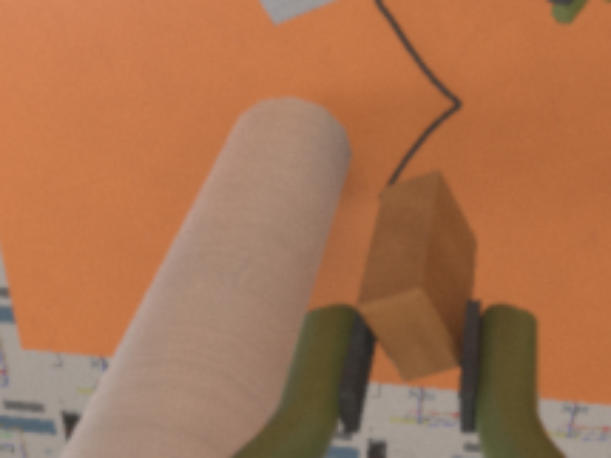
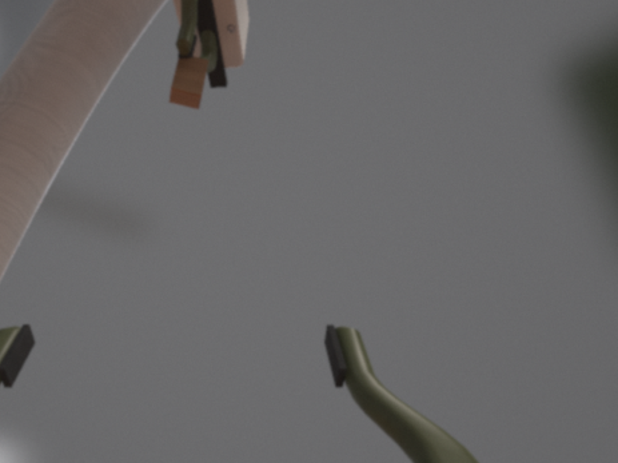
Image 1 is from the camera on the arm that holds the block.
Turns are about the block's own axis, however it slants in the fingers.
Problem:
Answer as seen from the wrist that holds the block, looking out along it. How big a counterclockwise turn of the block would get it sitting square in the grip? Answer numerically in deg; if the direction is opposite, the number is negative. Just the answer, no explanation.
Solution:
-21
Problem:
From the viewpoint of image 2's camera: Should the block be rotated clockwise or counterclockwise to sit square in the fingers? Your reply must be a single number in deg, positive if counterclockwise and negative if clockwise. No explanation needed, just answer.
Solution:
+21
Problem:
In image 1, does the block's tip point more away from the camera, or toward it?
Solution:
Away
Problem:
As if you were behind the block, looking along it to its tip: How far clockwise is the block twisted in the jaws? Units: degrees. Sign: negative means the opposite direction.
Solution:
-21
